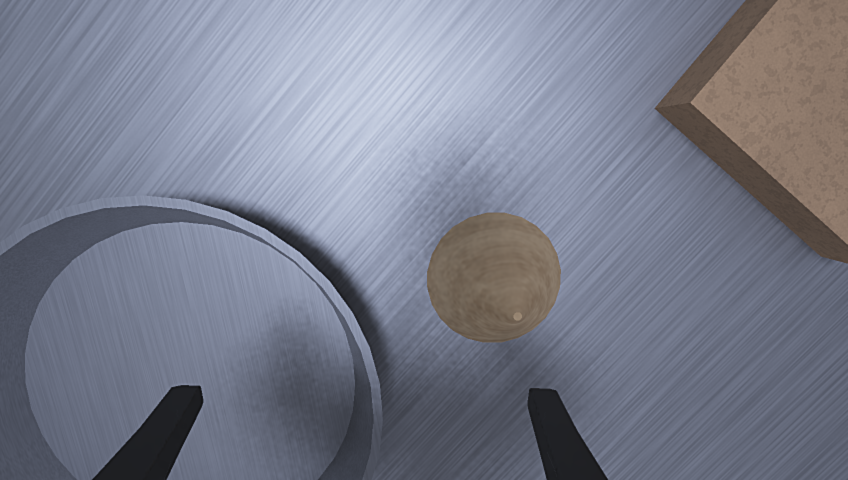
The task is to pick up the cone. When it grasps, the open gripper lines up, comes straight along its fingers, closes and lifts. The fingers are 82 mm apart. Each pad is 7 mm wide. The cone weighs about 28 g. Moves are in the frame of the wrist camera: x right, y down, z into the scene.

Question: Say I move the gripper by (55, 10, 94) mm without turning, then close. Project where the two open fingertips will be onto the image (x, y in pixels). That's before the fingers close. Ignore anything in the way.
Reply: (424, 352) and (612, 354)

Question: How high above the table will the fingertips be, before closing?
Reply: 5 mm

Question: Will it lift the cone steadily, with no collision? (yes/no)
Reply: no

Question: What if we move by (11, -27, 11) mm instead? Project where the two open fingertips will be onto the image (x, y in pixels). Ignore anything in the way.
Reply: (262, 282) and (561, 286)

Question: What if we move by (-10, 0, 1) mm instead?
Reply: (163, 393) and (488, 395)

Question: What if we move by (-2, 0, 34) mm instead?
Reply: (241, 362) and (500, 364)

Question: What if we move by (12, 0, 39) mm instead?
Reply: (291, 358) and (541, 360)
